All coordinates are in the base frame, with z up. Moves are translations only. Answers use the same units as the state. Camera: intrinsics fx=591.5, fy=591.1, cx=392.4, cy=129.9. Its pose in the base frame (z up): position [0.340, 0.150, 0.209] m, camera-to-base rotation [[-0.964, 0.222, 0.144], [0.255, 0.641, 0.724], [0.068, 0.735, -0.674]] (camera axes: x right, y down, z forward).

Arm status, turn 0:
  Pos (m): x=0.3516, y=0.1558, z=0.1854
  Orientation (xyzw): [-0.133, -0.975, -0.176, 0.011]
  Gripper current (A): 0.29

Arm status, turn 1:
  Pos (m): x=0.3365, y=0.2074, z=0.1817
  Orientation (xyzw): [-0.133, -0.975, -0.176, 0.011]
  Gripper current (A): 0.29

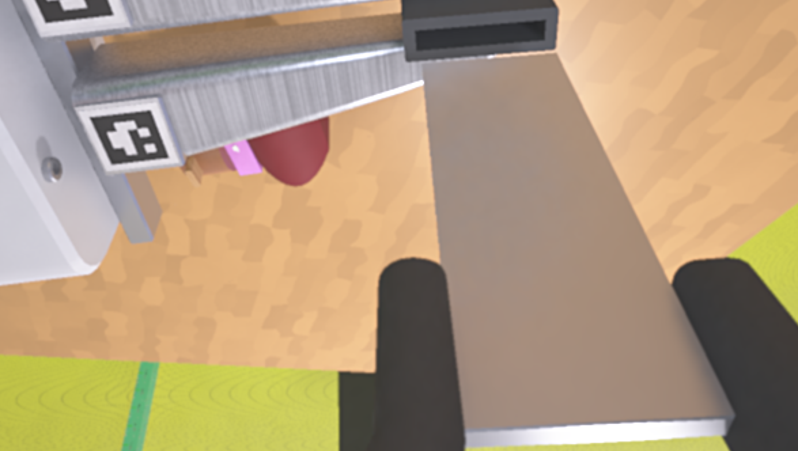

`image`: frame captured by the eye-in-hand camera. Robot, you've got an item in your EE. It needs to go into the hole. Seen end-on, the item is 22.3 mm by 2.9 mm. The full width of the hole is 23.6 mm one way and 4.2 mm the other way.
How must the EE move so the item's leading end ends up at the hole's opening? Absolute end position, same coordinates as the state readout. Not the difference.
x=0.3365, y=0.2095, z=0.1713
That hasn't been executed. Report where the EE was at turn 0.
x=0.3516, y=0.1558, z=0.1854
